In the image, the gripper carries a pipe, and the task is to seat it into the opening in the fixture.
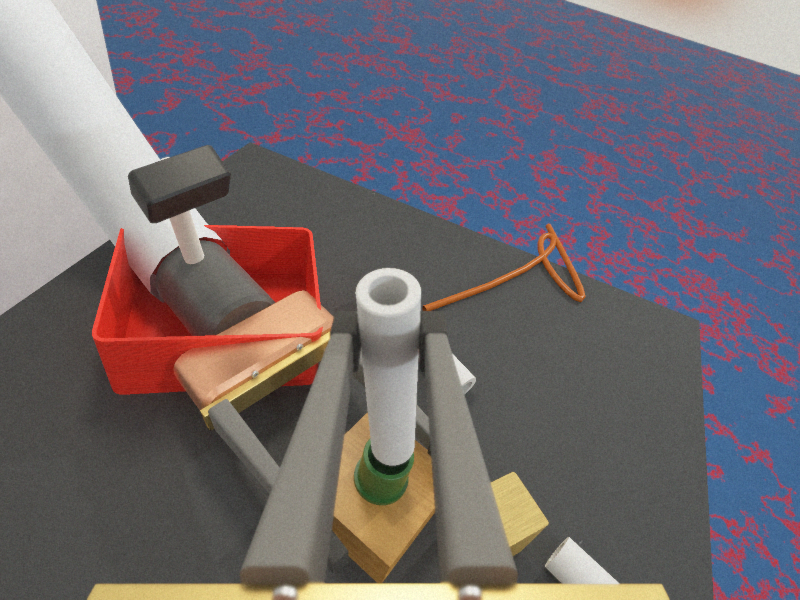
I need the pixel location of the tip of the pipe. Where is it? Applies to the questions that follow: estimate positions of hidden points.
(392,444)
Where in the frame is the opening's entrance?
(389,454)
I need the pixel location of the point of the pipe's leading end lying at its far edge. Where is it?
(399,425)
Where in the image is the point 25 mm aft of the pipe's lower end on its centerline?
(392,423)
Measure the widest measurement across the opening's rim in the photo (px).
43
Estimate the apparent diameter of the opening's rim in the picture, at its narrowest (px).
39
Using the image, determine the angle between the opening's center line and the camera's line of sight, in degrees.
29
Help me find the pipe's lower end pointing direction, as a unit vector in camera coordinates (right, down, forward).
[0.00, 0.65, 0.76]
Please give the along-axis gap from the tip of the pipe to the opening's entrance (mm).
12
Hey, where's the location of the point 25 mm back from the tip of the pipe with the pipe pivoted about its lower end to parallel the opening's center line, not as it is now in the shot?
(401,420)
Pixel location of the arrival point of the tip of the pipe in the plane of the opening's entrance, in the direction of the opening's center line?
(389,454)
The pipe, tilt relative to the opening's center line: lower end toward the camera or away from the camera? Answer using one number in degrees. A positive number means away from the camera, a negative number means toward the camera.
6
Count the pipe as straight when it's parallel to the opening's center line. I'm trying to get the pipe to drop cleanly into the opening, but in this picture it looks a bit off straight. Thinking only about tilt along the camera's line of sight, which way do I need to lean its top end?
Away from the camera
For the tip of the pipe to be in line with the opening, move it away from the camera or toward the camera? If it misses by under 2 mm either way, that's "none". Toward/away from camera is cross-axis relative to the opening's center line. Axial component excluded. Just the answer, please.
none
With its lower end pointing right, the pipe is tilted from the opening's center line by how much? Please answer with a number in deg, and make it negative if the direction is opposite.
9
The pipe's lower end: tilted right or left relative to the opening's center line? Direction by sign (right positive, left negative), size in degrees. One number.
9
